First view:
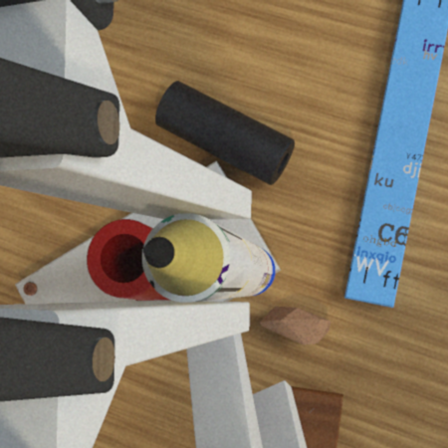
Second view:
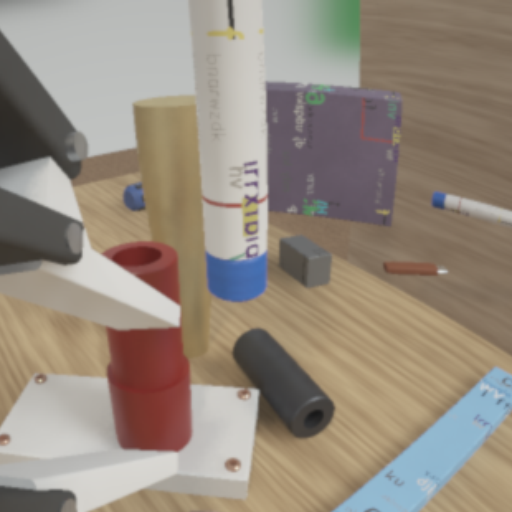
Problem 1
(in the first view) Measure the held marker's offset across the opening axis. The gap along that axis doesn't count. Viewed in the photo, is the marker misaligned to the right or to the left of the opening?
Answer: Right
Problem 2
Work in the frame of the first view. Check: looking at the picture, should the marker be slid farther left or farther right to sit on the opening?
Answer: Farther left
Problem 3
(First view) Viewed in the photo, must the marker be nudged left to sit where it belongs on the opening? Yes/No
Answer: Yes
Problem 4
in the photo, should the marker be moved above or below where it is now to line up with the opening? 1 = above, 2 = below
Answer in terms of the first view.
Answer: 1
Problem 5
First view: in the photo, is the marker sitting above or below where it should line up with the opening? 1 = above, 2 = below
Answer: 2
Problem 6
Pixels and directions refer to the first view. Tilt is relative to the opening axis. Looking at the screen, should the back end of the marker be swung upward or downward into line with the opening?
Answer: upward
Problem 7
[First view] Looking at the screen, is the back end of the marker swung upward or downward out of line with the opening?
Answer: downward
